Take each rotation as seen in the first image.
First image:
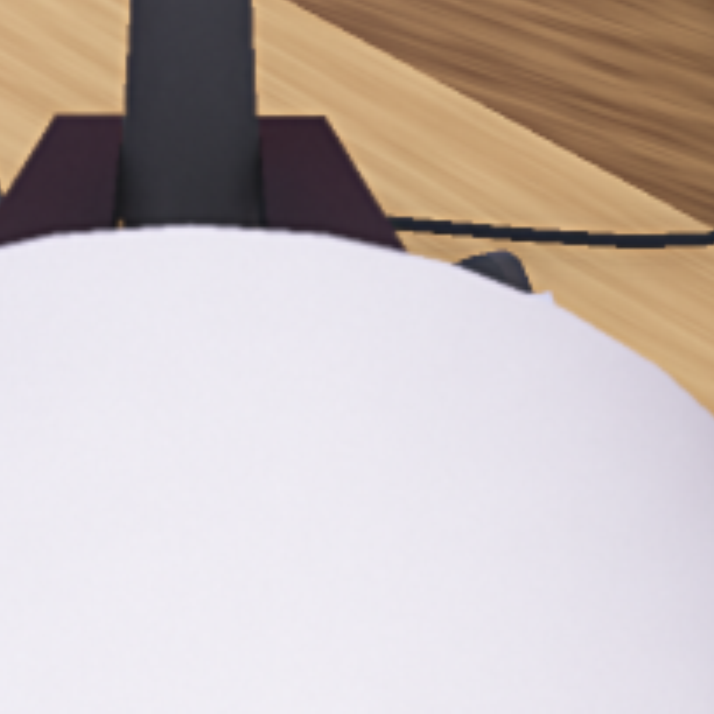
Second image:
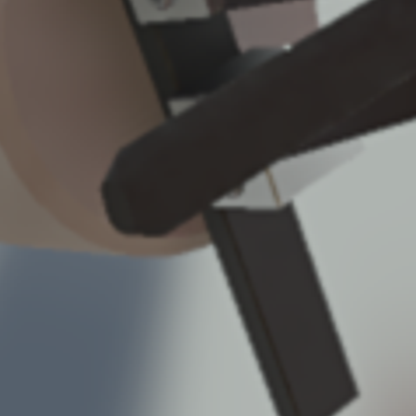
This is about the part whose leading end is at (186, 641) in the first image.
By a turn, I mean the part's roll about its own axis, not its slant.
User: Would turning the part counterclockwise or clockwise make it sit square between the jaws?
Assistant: clockwise
